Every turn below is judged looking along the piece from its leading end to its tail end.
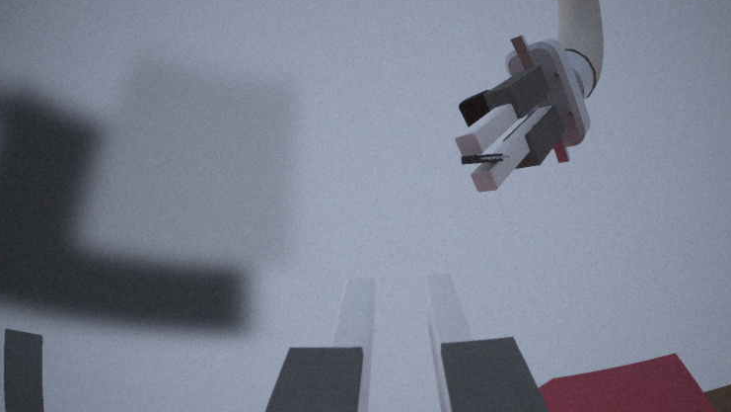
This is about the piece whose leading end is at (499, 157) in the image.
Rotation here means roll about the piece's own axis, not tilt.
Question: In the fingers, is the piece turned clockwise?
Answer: Yes

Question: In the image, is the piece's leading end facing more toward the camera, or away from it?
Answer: Toward

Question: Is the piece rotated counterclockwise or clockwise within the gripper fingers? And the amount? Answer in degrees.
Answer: 23° clockwise
